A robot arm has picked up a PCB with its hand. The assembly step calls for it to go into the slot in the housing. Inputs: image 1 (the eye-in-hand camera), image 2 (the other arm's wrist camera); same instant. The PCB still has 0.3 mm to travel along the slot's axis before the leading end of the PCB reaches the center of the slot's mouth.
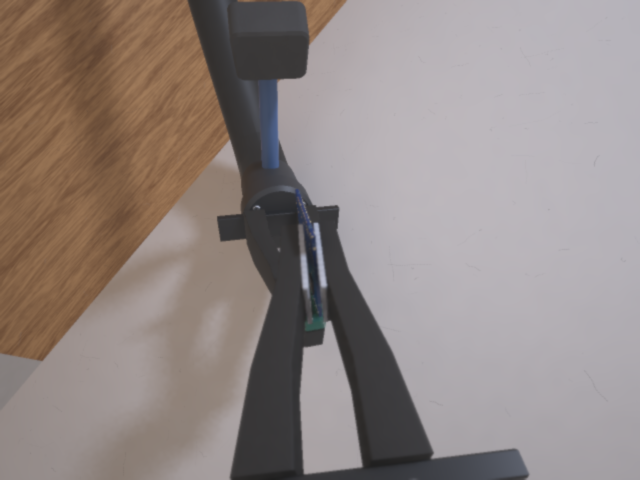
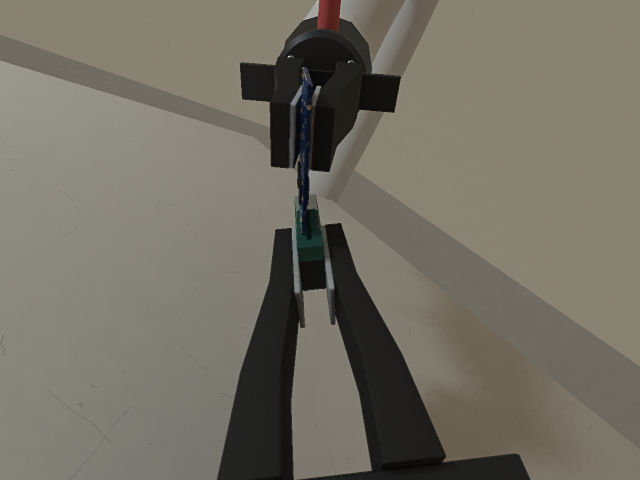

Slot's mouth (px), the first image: (307, 289)
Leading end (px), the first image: (313, 291)
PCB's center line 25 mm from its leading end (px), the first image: (309, 258)
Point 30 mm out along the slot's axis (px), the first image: (310, 246)
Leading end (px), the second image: (301, 214)
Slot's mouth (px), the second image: (307, 217)
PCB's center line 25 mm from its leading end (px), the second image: (303, 157)
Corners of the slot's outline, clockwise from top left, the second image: (303, 199), (307, 198), (312, 239), (307, 239)
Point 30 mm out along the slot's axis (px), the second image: (300, 147)
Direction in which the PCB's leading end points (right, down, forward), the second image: [-0.07, 0.81, 0.58]
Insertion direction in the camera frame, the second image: [0.06, 0.81, 0.59]
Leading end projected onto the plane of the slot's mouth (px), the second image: (301, 214)
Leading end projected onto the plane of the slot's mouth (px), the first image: (313, 292)
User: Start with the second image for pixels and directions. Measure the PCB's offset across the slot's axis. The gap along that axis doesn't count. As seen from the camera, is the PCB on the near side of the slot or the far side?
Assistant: far
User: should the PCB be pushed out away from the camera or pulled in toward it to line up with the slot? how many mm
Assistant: pulled in toward the camera, 2.6 mm
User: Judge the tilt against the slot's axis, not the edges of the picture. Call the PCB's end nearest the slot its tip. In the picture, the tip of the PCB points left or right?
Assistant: left
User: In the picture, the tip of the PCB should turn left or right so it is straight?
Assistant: right
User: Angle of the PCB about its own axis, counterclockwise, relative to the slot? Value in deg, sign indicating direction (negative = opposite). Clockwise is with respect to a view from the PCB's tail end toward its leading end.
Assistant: 0
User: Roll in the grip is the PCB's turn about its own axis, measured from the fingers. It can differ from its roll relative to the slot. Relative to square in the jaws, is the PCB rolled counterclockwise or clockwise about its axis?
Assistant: Counterclockwise
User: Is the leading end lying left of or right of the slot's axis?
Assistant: Left
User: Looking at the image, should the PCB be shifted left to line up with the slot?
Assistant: No
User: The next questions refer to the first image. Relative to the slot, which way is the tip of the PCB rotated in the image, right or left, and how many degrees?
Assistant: Right, 7 degrees
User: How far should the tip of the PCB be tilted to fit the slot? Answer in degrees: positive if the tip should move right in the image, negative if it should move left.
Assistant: -7°
